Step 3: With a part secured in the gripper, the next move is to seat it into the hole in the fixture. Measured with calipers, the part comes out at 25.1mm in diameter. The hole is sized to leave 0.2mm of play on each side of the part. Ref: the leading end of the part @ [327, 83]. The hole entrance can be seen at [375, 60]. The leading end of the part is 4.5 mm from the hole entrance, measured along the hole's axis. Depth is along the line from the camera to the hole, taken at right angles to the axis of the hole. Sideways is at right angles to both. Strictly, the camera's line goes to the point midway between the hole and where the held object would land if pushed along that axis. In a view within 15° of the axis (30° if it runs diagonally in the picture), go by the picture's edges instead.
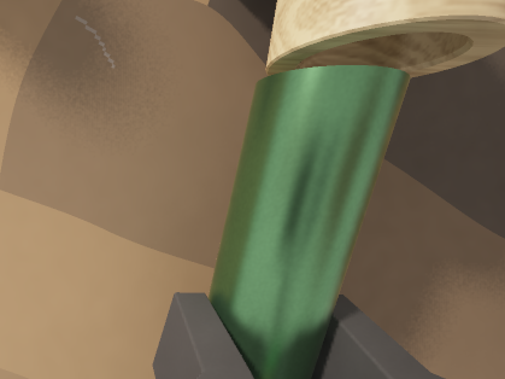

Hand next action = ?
Tilt the part's rear end 4° right, pivoting on its leading end. Shift the part 7 mm right and 6 mm away from the camera. Then slide it straight in.
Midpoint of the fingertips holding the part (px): [242, 332]
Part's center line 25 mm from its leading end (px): [289, 220]
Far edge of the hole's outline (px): [369, 77]
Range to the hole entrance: 12.3 cm
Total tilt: 4°
